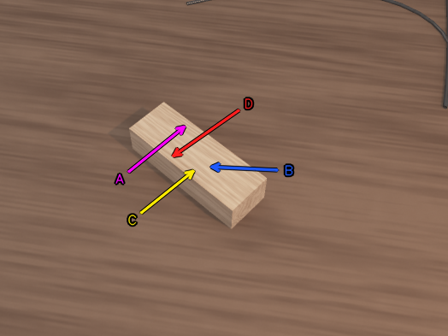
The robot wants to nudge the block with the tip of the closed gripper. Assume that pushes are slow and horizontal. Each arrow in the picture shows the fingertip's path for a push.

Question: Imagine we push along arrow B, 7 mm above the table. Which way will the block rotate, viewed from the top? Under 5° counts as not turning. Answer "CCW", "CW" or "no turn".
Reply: CW
